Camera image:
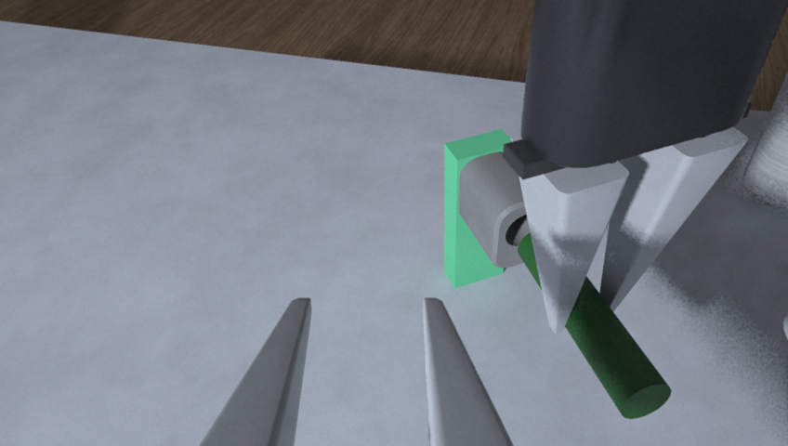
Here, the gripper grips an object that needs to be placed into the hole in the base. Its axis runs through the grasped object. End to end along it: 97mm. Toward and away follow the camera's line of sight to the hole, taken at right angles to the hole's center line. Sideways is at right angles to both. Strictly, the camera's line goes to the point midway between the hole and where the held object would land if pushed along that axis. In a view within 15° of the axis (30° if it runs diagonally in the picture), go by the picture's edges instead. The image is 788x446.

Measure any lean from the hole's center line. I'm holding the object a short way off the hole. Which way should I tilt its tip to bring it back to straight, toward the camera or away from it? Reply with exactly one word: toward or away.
toward

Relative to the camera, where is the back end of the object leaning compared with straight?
Toward the camera

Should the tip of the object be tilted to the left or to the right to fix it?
The tip should be tilted to the left.

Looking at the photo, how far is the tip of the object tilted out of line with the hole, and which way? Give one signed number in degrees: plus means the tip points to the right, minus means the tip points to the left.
2.4°

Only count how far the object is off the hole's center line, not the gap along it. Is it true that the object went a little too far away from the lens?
Yes

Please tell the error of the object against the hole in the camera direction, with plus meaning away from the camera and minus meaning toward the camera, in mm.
+2 mm

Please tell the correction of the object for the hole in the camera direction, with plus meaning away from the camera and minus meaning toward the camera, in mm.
-2 mm
